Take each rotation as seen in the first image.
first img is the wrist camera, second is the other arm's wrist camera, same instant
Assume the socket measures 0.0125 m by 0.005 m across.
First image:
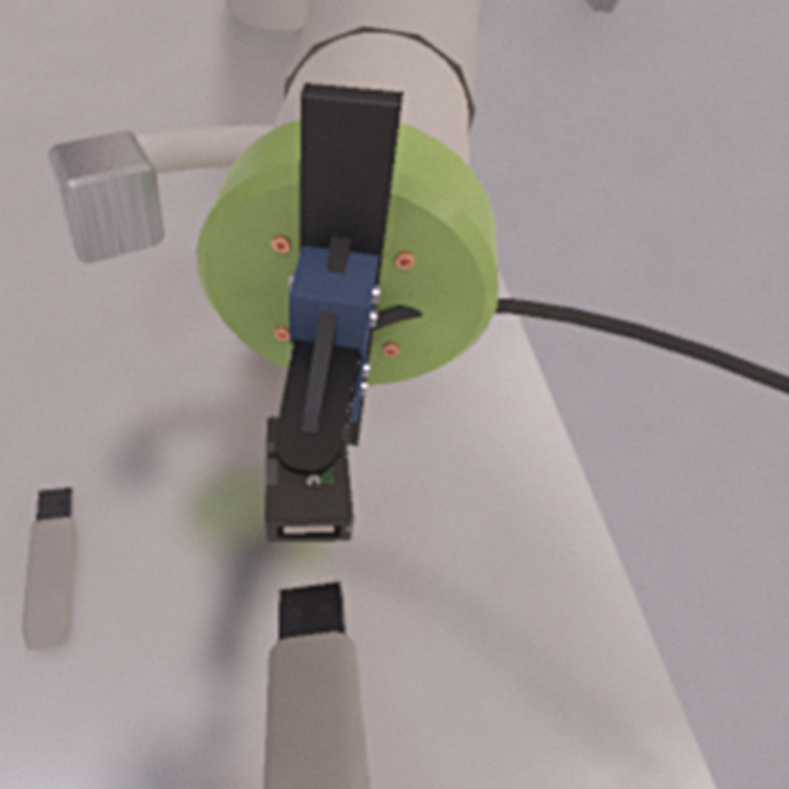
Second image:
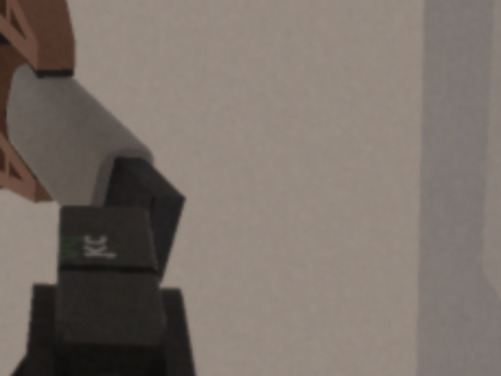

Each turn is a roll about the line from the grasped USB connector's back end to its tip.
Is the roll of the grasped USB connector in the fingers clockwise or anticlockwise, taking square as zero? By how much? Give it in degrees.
anticlockwise, 10.6°

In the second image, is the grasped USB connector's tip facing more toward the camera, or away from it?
toward
